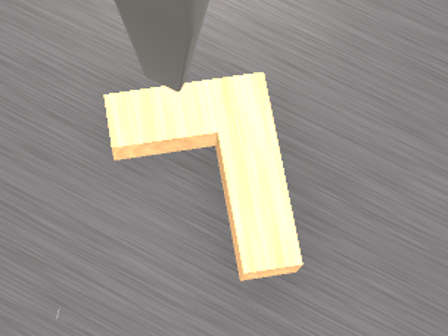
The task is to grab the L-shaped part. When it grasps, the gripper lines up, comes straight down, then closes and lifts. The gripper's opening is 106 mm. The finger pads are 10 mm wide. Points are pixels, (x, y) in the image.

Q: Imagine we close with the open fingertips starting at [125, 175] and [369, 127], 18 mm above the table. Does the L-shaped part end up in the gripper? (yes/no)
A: no
